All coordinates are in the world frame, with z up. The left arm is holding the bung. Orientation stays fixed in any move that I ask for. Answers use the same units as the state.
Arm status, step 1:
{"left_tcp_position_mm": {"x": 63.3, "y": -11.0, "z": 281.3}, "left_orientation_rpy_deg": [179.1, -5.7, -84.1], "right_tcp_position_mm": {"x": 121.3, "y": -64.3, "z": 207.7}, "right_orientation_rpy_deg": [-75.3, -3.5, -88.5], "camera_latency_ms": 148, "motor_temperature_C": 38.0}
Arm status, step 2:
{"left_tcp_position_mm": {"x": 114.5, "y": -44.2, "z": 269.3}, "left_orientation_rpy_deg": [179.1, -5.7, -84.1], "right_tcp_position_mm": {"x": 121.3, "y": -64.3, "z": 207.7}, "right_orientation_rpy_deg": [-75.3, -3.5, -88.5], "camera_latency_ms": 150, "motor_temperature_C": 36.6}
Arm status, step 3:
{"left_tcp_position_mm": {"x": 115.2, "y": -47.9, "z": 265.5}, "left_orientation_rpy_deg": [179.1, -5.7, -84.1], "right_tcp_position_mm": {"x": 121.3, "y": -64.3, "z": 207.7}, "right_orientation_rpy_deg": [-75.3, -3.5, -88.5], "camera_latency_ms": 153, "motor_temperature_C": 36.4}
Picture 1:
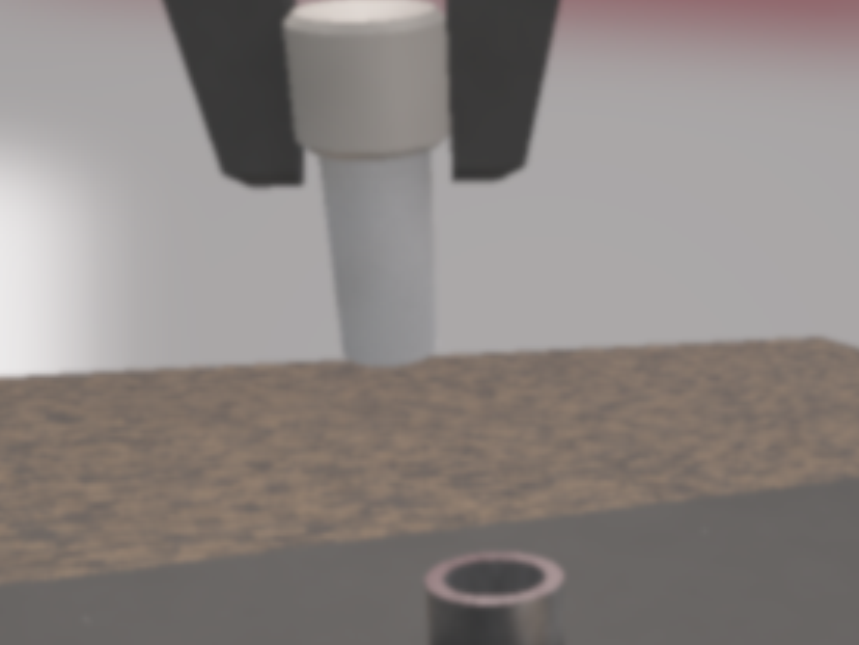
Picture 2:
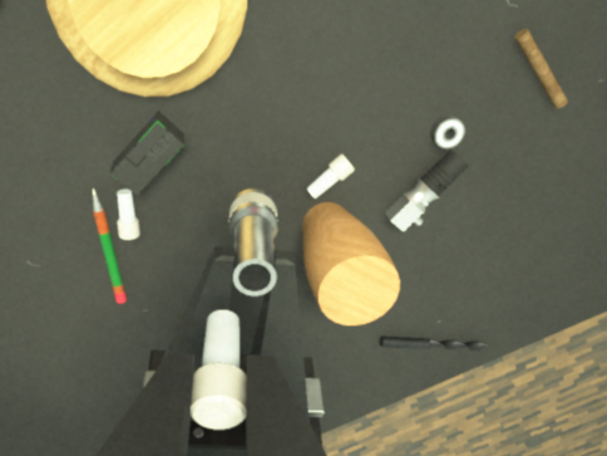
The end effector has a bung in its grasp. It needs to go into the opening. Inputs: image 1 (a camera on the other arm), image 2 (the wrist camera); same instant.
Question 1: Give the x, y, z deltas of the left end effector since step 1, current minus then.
{"x": 51.9, "y": -36.9, "z": -15.8}
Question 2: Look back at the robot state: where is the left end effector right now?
{"x": 115.2, "y": -47.9, "z": 265.5}
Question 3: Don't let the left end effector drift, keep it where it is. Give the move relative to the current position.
{"x": 0.0, "y": 0.0, "z": 0.0}
